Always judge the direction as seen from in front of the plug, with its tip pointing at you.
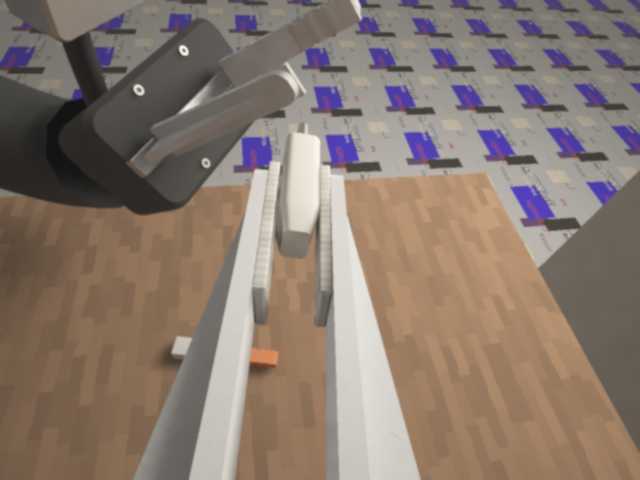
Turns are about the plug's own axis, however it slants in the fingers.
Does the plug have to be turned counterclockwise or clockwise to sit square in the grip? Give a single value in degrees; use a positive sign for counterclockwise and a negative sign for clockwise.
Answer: -6
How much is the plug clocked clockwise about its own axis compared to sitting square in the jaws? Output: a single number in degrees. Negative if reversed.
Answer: -6
